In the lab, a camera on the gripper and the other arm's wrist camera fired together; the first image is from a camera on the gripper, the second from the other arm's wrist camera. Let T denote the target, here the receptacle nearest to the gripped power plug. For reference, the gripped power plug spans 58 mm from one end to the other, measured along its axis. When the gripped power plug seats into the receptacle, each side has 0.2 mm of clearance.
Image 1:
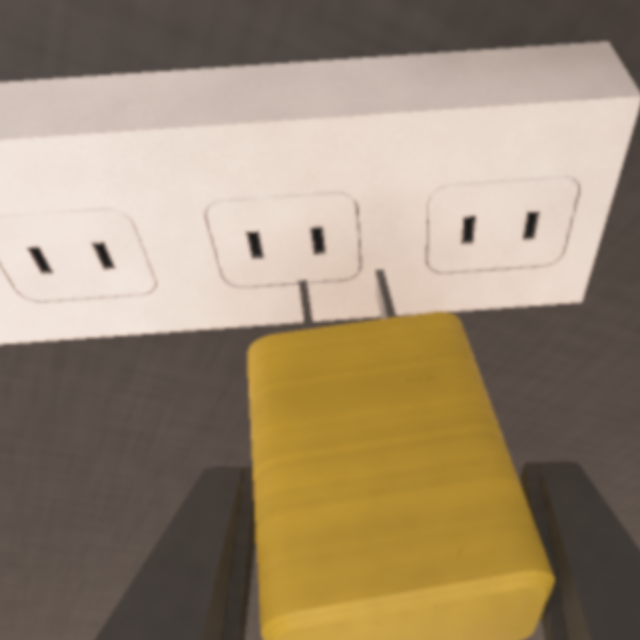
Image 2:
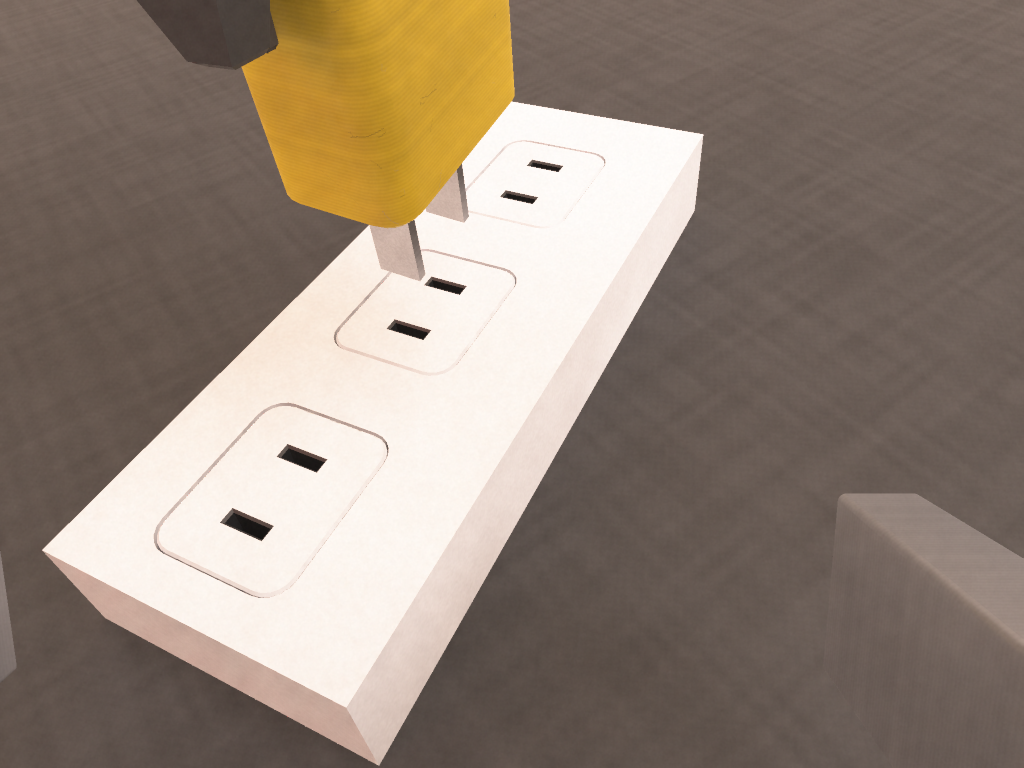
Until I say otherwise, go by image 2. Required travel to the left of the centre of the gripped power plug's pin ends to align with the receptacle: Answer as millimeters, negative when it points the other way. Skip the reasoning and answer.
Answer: +1.6
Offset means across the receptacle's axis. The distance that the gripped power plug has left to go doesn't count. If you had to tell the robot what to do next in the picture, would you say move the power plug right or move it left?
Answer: I'd say move it left.
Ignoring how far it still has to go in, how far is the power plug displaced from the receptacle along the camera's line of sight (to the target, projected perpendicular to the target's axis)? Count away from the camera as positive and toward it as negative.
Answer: -15.0 mm
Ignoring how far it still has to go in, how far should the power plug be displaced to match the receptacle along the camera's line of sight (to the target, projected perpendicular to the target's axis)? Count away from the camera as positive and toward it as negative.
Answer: +15.0 mm
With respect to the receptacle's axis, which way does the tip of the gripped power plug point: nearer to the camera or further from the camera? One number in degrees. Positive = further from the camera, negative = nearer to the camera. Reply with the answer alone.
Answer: +6
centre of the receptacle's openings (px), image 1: [286, 243]
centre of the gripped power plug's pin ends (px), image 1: [342, 287]
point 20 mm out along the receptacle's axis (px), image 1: [285, 316]
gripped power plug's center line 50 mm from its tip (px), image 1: [398, 569]
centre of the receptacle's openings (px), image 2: [427, 306]
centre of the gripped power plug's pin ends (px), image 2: [426, 243]
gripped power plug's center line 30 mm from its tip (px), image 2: [387, 43]
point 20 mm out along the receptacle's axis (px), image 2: [409, 210]
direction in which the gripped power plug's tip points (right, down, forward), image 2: [0.06, 0.60, 0.80]
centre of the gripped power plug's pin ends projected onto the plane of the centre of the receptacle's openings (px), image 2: [447, 363]
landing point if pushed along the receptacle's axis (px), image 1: [337, 197]
